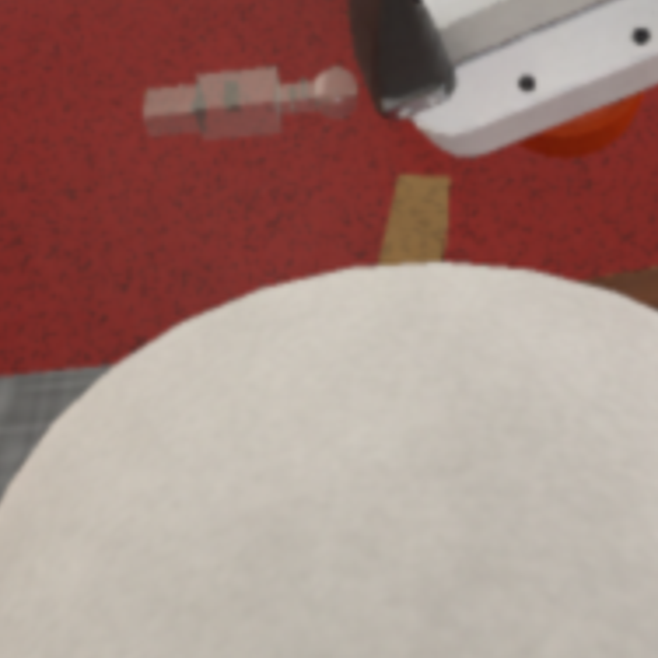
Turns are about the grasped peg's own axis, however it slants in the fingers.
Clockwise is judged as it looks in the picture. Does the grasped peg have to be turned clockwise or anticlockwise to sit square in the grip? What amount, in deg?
0 degrees
